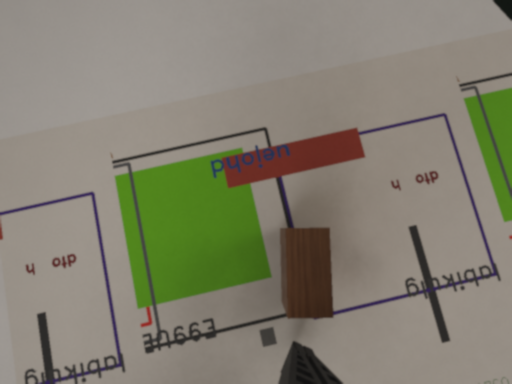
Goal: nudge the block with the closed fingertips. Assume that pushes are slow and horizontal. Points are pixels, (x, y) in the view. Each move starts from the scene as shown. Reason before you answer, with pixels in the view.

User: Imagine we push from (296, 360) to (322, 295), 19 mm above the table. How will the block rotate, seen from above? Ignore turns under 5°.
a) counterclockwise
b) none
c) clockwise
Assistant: Center of mass: (303, 267)
Looking along the push, its line passes 18 mm right of the center of mass.
Pushing on the right turns it counterclockwise.
Answer: a

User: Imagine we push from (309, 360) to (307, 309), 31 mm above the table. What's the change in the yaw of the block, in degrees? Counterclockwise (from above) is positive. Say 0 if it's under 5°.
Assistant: Center of mass: (303, 267)
The line of the push goes through the center of mass.
That leaves almost no lever to turn it.
Answer: 0
